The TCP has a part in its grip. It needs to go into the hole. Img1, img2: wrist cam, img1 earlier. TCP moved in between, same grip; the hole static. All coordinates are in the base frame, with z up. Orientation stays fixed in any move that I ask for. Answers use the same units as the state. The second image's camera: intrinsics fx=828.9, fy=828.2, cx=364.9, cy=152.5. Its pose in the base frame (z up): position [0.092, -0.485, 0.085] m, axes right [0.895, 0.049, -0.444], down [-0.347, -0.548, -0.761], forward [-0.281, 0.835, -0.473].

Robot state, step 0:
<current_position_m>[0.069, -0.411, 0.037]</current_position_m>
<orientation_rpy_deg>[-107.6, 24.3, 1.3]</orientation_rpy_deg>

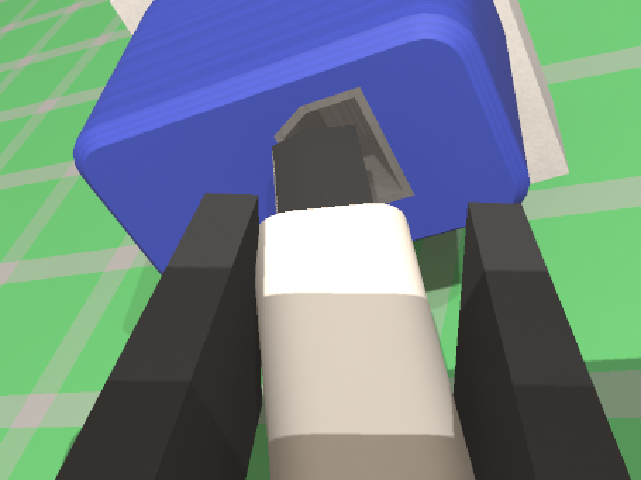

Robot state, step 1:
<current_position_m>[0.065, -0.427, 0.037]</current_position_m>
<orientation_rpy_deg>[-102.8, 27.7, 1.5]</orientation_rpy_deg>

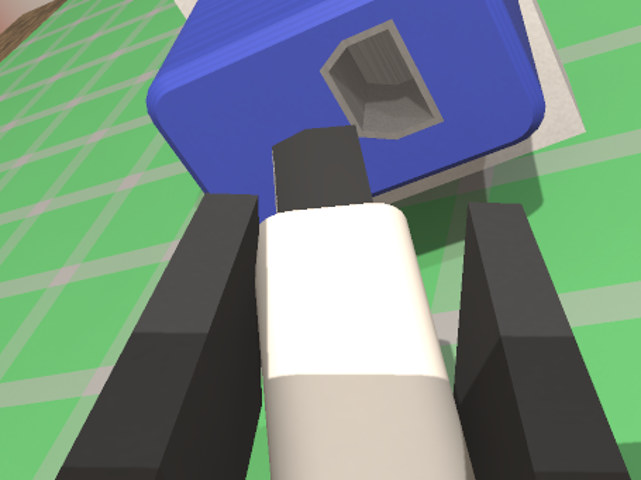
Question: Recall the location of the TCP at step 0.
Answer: [0.069, -0.411, 0.037]
